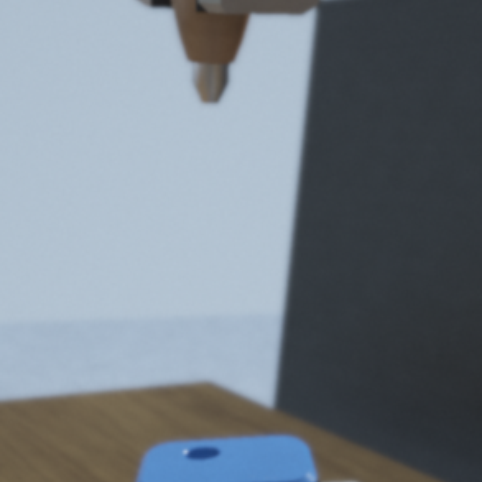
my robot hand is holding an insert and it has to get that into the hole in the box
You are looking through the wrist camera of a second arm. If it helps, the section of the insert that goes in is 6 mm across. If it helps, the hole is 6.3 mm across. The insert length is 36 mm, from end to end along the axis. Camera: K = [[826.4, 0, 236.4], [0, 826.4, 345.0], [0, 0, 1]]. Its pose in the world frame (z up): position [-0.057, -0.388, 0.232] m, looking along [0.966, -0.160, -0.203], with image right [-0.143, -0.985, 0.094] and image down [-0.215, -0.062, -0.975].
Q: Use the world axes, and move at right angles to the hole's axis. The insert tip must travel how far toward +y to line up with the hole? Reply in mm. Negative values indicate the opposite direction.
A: 5.1
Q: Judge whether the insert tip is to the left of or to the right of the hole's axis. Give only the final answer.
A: Right
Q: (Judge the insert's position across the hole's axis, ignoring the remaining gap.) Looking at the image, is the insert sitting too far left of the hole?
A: No
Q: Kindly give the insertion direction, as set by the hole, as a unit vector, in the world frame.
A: [0.00, -0.16, -0.99]
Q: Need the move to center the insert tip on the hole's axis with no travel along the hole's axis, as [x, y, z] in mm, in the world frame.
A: [1.8, 5.1, -0.8]
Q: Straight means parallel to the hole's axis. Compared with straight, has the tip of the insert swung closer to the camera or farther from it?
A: farther
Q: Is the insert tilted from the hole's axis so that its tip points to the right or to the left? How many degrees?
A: 5° left
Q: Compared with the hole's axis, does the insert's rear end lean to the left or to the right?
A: Right
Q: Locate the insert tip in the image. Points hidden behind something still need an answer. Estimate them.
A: (209, 102)
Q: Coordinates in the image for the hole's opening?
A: (202, 452)
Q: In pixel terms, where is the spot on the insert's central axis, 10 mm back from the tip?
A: (211, 35)
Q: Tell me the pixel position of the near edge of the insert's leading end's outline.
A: (209, 103)
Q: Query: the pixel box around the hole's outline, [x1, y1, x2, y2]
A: [184, 446, 219, 459]
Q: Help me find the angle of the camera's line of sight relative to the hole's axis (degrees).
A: 70
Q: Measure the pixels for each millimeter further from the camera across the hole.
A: 2.0
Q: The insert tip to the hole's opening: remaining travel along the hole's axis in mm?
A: 59.0 mm
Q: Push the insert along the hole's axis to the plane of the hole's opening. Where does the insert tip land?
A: (232, 453)
